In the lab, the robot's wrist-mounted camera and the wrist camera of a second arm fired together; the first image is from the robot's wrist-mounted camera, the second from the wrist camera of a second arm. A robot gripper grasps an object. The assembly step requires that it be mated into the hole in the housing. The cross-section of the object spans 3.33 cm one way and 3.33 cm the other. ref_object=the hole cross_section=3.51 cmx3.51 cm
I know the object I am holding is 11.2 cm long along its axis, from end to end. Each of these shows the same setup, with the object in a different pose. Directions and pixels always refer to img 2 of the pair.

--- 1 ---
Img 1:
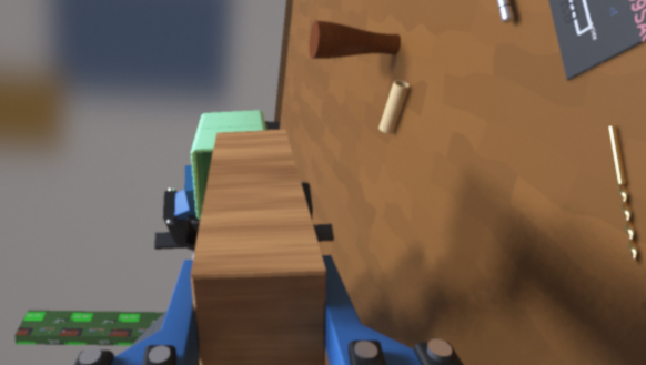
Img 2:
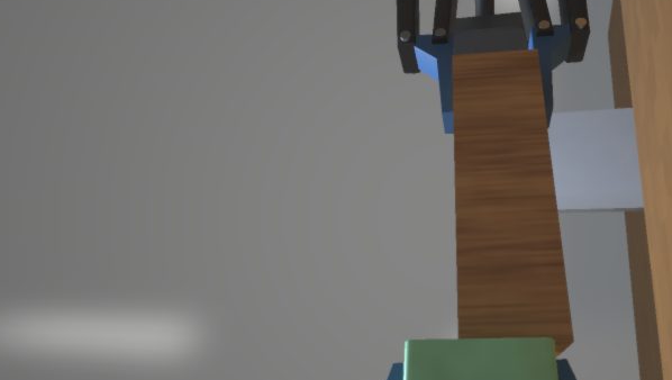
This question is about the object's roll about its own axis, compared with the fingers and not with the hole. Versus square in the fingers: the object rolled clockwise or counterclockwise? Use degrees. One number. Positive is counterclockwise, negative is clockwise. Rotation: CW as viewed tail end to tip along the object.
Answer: 0.0
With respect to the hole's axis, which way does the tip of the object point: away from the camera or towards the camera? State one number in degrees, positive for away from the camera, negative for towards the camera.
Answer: 0.8
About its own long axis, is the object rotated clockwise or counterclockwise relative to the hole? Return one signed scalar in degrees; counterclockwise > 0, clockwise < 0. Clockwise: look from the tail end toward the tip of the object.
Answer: 0.0
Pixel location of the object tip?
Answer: (513, 352)
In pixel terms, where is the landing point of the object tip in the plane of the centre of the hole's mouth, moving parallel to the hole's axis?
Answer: (513, 354)
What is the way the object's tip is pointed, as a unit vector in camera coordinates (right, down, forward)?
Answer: [0.01, 0.91, -0.41]
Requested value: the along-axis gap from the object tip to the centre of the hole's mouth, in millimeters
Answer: 0.6 mm

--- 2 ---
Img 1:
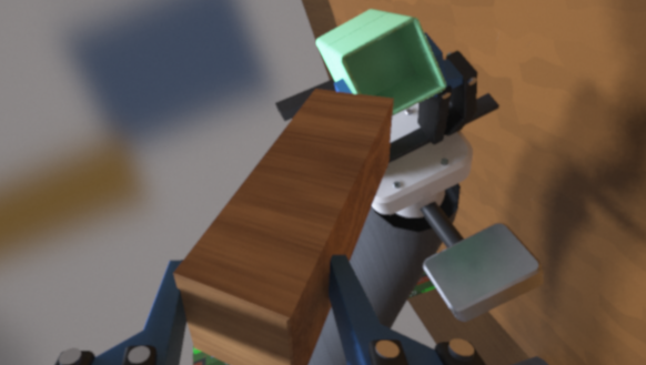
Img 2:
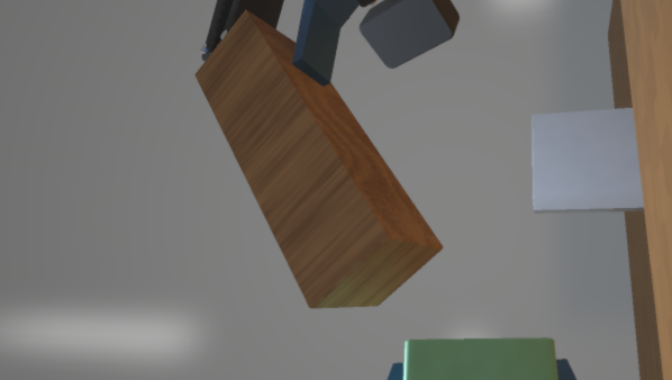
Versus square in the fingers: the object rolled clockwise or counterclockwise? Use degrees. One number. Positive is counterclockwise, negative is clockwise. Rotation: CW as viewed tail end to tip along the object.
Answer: 3.7
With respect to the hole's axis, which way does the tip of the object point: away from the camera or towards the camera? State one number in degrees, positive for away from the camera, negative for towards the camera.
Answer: -5.1
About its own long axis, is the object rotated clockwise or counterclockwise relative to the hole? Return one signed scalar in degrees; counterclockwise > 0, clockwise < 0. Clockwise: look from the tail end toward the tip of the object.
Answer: -26.4
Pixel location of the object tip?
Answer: (382, 276)
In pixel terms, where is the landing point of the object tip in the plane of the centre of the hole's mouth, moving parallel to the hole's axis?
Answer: (377, 348)
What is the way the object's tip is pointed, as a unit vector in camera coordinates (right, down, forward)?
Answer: [0.53, 0.74, -0.40]
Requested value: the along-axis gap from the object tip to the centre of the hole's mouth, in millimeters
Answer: 21.8 mm

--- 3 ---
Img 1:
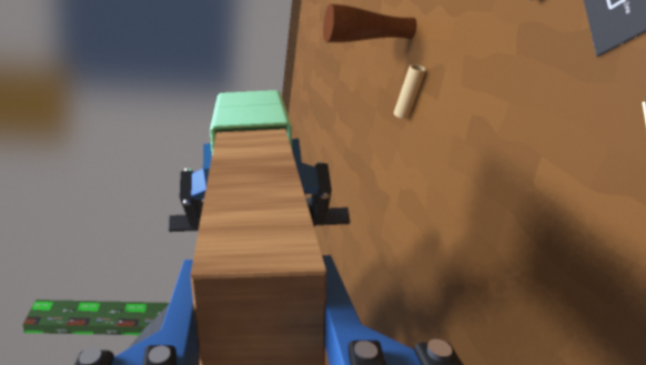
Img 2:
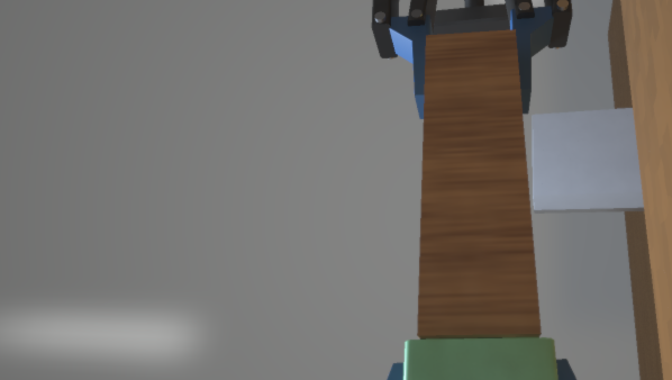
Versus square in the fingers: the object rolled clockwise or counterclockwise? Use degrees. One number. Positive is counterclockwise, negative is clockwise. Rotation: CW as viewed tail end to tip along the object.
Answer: 0.0
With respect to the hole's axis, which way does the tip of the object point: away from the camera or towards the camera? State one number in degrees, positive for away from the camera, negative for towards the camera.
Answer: 0.0
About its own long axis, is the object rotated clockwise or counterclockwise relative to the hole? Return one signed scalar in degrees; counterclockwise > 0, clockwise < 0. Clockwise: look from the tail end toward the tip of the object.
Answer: 0.0
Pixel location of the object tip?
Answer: (479, 346)
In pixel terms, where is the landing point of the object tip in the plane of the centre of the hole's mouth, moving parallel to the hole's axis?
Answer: (480, 349)
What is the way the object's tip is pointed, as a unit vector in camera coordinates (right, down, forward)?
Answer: [0.00, 0.91, -0.42]
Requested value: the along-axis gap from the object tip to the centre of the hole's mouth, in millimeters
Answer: 0.8 mm

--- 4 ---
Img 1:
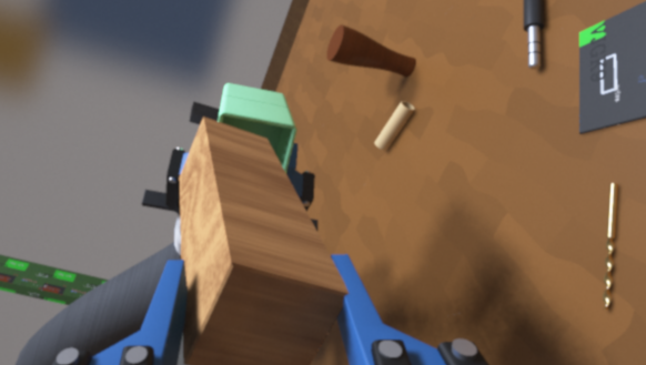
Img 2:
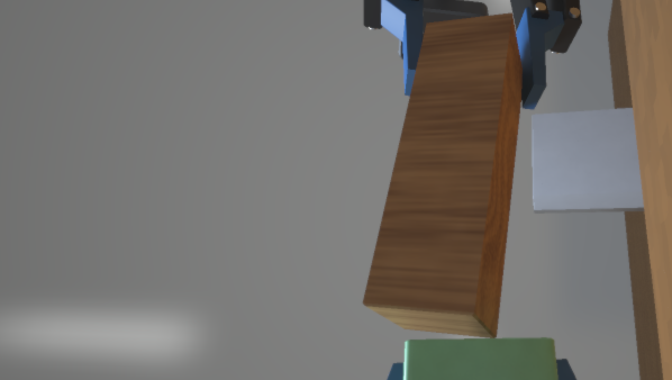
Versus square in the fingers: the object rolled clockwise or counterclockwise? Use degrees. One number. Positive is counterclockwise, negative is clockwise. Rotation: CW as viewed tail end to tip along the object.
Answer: -25.6
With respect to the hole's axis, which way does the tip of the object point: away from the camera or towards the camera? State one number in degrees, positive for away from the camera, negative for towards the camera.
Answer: 0.9
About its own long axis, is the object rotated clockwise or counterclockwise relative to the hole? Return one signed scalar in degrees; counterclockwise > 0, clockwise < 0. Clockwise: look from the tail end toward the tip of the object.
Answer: -11.1
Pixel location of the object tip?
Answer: (433, 323)
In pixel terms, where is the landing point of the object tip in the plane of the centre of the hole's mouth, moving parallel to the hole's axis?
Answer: (433, 349)
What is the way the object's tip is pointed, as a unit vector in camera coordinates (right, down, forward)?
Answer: [-0.15, 0.90, -0.40]
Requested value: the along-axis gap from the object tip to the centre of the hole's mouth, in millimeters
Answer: 8.0 mm

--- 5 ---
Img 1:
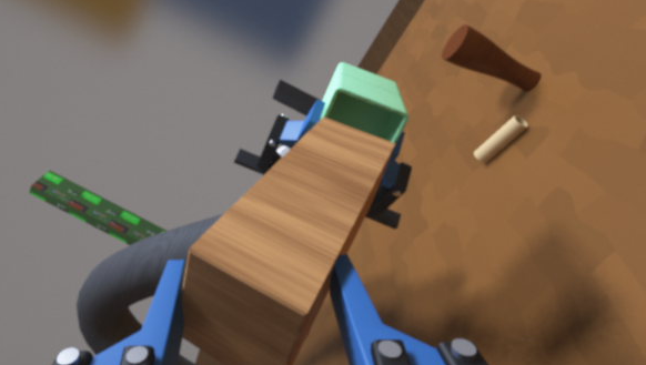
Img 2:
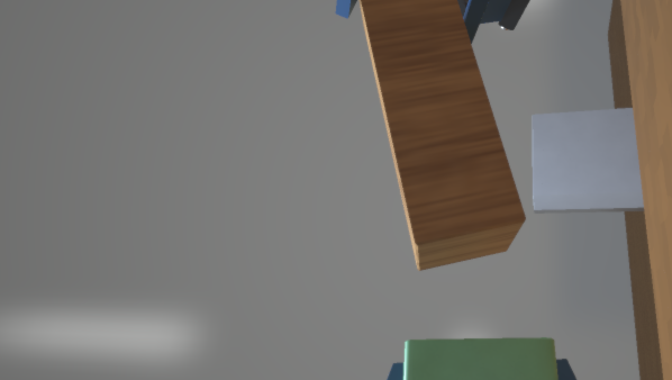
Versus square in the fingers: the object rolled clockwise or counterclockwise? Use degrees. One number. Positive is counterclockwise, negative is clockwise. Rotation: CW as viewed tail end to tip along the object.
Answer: -15.1
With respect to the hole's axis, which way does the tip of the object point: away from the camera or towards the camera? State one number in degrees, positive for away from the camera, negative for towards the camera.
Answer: 6.2
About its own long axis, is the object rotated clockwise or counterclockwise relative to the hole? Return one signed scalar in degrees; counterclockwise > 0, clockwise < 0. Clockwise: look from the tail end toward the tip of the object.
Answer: 6.6
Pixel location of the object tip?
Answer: (467, 248)
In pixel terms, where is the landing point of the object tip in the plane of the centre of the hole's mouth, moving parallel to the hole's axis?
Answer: (469, 348)
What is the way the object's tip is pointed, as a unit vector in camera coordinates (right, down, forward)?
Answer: [0.23, 0.92, -0.32]
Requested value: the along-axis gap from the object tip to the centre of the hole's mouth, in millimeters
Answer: 31.2 mm

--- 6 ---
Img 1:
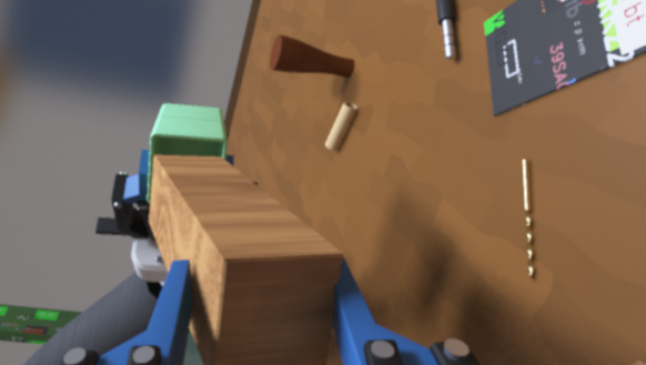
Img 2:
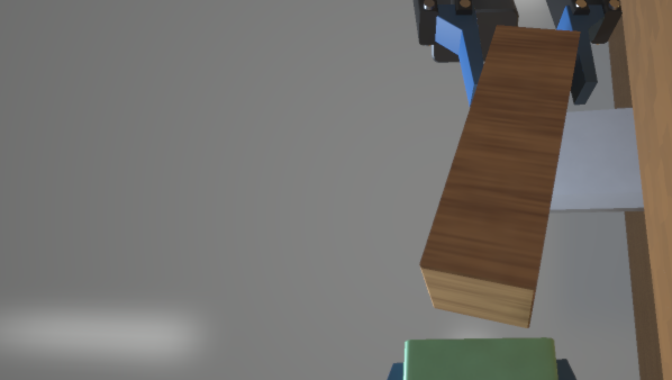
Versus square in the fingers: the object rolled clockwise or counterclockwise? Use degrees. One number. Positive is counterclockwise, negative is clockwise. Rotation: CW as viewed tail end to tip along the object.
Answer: -9.6
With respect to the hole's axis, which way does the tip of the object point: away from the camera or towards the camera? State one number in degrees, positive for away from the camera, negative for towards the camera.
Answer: -7.0
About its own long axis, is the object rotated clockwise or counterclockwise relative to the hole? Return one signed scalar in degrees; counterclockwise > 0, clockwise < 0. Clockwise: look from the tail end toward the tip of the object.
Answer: -1.6
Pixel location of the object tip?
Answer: (478, 300)
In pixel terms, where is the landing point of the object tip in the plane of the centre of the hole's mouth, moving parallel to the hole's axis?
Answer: (479, 348)
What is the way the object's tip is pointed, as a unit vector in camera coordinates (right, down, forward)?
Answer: [-0.25, 0.83, -0.50]
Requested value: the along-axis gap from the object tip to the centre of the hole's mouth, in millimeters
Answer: 14.3 mm
